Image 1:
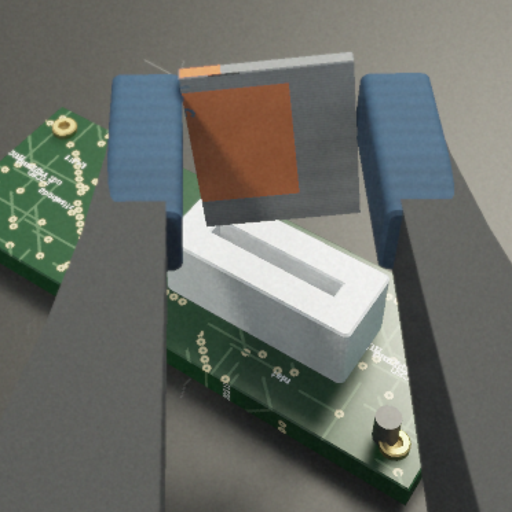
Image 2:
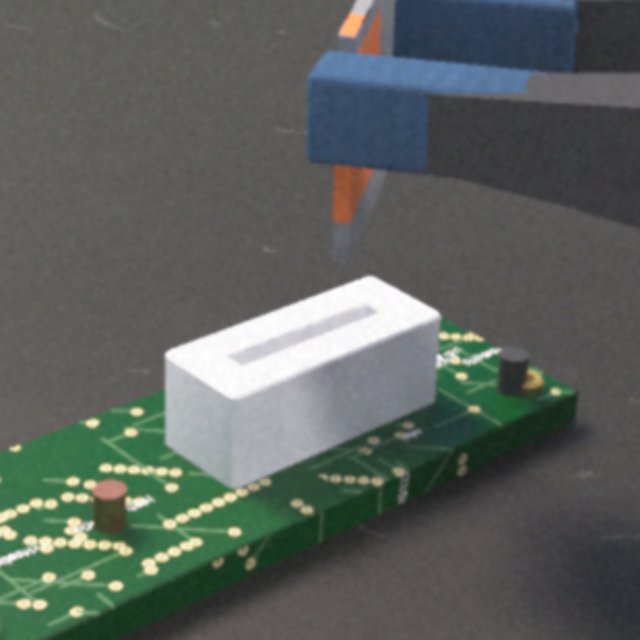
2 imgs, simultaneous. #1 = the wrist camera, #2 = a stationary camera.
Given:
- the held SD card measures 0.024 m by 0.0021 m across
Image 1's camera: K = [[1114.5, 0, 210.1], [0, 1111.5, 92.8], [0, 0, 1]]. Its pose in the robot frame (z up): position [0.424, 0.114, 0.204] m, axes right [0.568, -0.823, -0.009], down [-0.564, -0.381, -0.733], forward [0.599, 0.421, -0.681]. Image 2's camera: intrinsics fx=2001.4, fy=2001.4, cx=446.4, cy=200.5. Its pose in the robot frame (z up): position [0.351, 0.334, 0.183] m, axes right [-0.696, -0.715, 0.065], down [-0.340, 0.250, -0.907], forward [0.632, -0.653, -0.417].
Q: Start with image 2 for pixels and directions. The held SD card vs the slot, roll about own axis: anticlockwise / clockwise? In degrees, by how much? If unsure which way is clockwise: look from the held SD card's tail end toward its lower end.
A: Anticlockwise, 36°
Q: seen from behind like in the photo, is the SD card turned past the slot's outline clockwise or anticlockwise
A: anticlockwise
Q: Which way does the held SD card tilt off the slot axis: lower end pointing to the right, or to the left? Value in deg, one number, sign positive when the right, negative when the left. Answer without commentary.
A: 1
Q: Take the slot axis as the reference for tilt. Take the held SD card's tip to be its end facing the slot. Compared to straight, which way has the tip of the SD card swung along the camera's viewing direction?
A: Away from the camera
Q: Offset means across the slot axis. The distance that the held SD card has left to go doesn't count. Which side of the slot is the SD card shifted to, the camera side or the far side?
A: The camera side, 1 mm.
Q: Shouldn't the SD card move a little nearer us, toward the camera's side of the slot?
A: No
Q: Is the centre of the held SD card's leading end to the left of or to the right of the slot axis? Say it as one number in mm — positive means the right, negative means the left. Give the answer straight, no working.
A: 6
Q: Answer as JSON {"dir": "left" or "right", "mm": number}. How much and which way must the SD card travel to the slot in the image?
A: {"dir": "left", "mm": 6}
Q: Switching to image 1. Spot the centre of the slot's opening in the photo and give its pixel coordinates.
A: (275, 256)
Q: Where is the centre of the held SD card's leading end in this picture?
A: (282, 215)
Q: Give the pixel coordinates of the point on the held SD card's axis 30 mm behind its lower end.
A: (266, 75)
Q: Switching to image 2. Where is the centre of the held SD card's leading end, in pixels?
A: (360, 216)
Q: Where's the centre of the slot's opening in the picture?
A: (307, 332)
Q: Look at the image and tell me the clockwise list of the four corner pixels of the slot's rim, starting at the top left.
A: (227, 355), (368, 302), (382, 310), (242, 364)
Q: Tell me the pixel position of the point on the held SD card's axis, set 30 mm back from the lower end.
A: (368, 8)
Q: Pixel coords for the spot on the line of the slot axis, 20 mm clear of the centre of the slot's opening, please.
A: (312, 198)
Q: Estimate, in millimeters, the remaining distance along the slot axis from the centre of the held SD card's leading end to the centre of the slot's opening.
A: 18 mm
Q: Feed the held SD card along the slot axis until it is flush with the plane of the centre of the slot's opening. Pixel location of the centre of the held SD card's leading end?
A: (354, 338)
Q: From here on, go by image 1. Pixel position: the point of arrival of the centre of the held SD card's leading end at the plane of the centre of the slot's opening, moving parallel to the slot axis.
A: (278, 287)
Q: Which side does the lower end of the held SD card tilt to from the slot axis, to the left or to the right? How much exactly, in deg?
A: Right, 6°
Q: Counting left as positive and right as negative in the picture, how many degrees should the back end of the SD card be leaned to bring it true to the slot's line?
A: -6°
